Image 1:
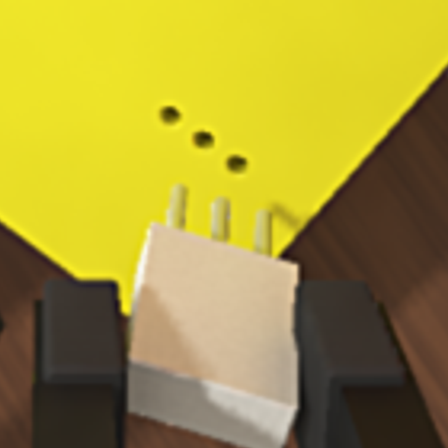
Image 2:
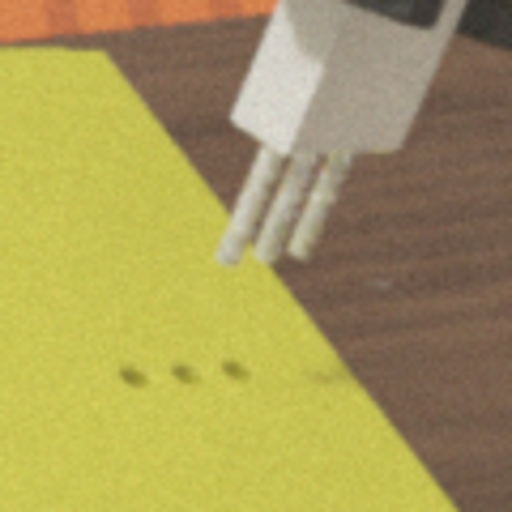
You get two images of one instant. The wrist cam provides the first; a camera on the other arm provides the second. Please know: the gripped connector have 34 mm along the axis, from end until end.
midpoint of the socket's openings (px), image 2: (188, 372)
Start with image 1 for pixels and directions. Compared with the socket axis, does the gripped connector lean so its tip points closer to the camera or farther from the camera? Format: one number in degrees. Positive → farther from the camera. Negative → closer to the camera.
4.9
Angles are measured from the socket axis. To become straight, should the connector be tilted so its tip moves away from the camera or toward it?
It should be tilted so its tip moves toward the camera.
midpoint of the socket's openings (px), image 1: (203, 141)
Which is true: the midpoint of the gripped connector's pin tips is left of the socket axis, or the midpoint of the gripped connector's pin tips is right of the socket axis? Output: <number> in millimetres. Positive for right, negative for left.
4.9
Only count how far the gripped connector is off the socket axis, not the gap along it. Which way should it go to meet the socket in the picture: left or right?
Left
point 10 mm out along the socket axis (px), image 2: (224, 279)
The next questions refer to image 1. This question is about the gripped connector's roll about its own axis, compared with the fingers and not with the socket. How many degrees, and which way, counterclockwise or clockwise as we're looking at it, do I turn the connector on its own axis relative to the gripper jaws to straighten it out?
12.3 degrees counterclockwise
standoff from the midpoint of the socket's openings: 10.8 mm
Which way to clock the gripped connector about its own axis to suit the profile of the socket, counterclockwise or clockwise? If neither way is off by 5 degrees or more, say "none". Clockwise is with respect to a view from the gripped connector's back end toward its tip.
clockwise
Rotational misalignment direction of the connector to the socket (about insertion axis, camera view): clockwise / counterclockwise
counterclockwise
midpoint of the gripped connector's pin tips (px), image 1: (222, 203)
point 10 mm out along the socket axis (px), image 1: (183, 186)
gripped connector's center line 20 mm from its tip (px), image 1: (212, 314)
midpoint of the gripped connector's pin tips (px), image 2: (263, 257)
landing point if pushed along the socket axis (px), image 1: (242, 154)
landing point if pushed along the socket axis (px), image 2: (224, 356)
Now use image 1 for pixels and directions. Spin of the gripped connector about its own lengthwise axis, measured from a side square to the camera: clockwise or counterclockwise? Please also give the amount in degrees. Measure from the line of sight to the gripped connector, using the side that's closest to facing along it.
11.3 degrees clockwise
